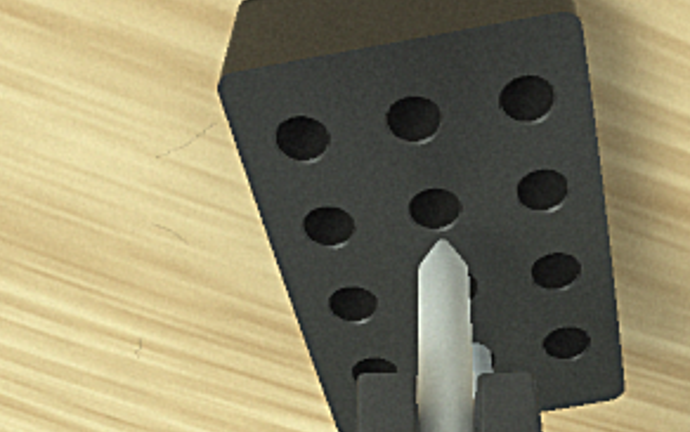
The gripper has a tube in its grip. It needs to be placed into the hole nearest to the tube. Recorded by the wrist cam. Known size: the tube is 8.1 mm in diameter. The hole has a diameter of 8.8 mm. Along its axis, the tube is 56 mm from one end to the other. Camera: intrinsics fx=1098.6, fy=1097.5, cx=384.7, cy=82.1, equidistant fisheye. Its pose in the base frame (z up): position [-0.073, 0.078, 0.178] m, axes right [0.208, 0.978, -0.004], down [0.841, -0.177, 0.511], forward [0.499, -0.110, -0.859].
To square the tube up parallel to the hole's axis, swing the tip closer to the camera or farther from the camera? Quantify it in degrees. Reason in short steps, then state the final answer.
Tip at [442, 244]
30 mm back along its center line: [445, 371]
If it were straight, that would be at [450, 371]
The difference has a component of 0.6 px closer to the camera
At about 4.68 px/mm, that's 0.6 / 4.68 = 0.1 mm
Its tail end leans asin(0.1 / 30) = 0° that way
Answer: 0°

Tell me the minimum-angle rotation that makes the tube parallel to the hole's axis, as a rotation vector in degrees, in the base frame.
[-1, 0, 0]

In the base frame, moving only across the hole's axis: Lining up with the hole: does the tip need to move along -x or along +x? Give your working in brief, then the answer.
Move right ≈ -1.0 mm, along [0.14, 0.99, 0.00]
Move farther from the camera ≈ -1.5 mm, along [0.99, -0.14, 0.00]
x: -1.0 × 0.14 + -1.5 × 0.99 = -1.6 mm
Answer: -x

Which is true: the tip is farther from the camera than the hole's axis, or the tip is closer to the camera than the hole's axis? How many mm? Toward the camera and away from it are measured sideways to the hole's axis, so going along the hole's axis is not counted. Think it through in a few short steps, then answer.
Tip at [442, 244], hole at [435, 210]
Gap along the axis ≈ 7.5 mm
Pushed straight in, it lands at [440, 216]
Its miss has a component of 6.7 px farther from the camera
Scale that way ≈ 4.55 px/mm
Offset = 6.7 / 4.55 = 1.5 mm
Answer: Farther, 1.5 mm

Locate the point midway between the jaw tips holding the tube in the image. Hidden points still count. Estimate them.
[444, 410]

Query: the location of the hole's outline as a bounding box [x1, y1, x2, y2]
[409, 190, 460, 230]

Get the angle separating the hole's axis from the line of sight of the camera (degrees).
37°

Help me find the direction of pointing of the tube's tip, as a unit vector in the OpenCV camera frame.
[0.03, -0.51, 0.86]
